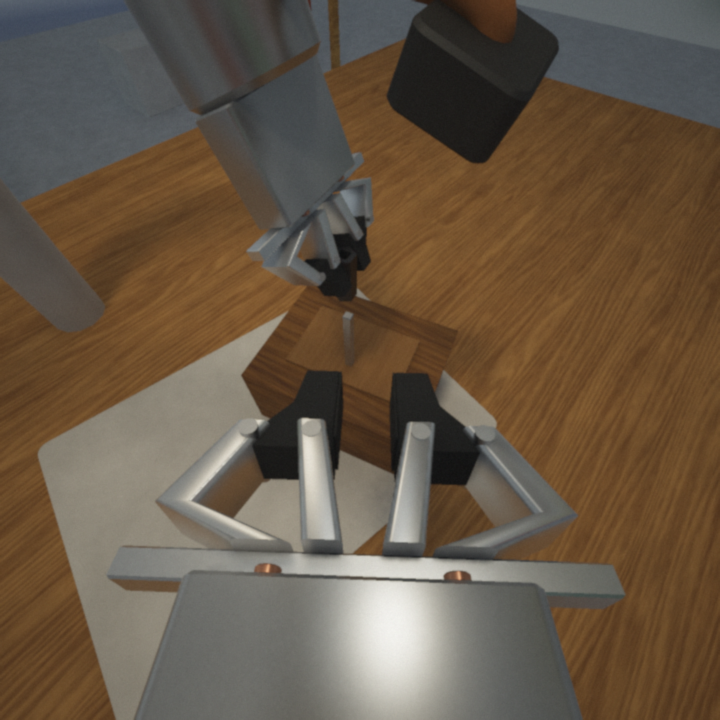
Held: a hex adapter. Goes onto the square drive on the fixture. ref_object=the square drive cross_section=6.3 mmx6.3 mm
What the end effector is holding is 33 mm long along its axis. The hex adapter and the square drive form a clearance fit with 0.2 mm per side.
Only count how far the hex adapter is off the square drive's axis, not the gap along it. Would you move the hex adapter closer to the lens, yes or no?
No
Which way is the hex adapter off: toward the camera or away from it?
Toward the camera, 4 mm.
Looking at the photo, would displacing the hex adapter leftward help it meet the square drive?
No
